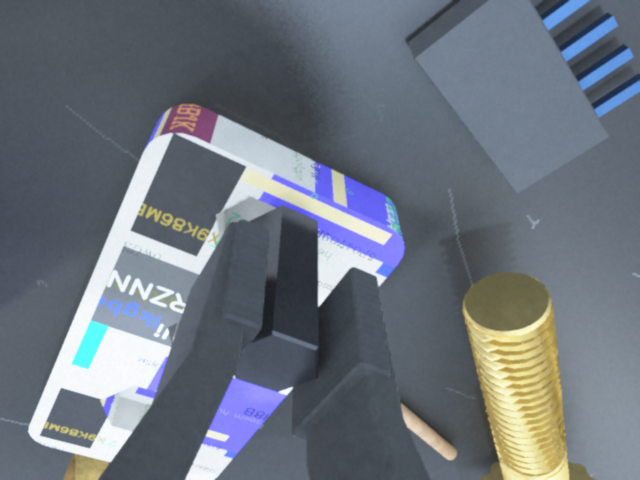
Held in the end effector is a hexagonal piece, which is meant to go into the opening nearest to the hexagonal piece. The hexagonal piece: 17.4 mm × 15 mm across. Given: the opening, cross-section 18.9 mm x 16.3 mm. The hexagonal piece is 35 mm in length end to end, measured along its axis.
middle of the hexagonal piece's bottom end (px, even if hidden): (284, 234)
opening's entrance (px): (254, 233)
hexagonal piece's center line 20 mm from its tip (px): (279, 300)
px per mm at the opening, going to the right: 4.4
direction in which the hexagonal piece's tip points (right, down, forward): [0.00, -0.65, 0.76]
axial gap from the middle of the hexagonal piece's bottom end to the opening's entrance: 1.8 mm
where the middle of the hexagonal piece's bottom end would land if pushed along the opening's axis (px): (284, 230)
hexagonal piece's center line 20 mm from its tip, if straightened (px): (281, 297)
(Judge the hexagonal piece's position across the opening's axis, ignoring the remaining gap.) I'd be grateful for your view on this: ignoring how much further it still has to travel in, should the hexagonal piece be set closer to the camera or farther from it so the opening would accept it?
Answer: farther
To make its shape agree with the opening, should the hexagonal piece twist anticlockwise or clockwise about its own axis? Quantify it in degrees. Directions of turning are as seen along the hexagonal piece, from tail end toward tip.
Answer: 0°
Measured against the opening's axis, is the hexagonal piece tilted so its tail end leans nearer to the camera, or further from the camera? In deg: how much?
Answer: 2° further
